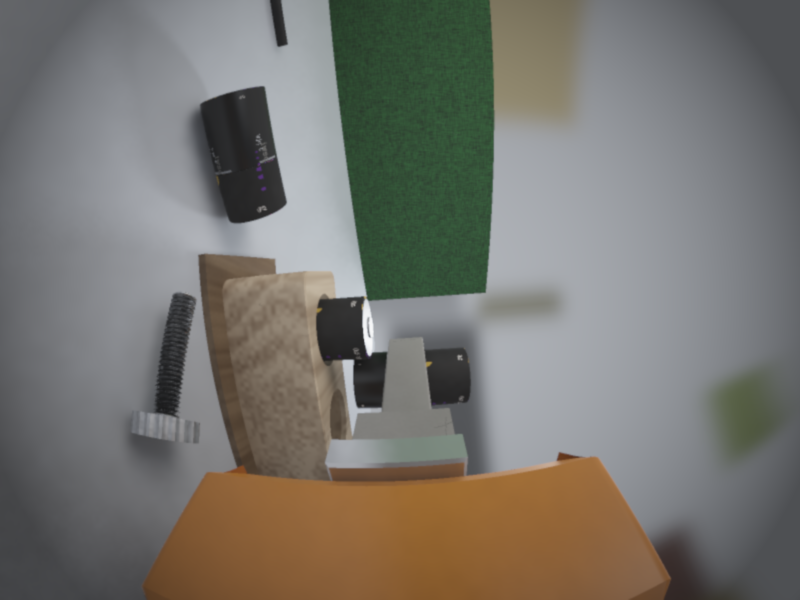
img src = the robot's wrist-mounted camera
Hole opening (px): [339, 421]
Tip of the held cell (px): [356, 380]
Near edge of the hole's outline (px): [331, 423]
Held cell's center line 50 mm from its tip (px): [464, 374]
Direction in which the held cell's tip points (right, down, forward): [-1.00, 0.05, -0.03]
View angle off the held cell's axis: 82°
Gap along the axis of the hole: 8.5 mm
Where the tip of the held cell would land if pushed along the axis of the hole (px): [338, 381]
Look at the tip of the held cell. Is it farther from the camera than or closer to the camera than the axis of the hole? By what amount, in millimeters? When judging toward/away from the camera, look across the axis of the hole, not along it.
Farther, 2.5 mm
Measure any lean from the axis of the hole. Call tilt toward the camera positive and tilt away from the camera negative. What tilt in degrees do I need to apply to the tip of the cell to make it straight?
-3°
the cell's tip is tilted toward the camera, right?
yes
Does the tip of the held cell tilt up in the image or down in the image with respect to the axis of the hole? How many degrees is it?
0°
